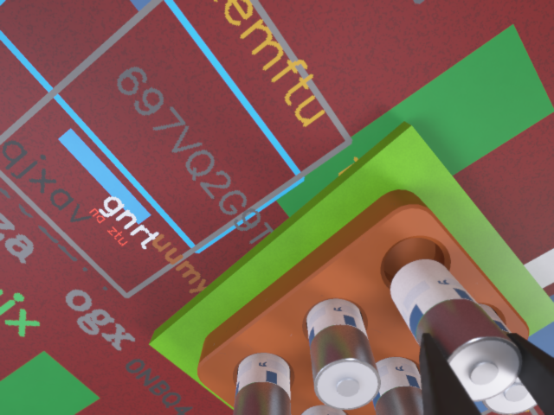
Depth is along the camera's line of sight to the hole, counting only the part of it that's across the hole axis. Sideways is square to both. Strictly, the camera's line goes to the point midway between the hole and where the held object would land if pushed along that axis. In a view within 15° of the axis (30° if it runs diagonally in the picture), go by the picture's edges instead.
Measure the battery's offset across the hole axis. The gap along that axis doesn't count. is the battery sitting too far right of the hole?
no
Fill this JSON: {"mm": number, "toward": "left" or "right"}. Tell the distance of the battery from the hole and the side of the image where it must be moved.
{"mm": 2.4, "toward": "right"}
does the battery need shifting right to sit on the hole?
yes
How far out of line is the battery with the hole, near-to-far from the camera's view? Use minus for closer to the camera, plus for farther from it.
+3.2 mm
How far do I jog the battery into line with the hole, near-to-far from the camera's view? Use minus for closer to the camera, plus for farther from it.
-3.2 mm
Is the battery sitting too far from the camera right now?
Yes
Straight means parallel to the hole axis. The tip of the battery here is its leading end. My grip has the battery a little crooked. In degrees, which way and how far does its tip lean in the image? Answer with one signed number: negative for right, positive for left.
3.4°
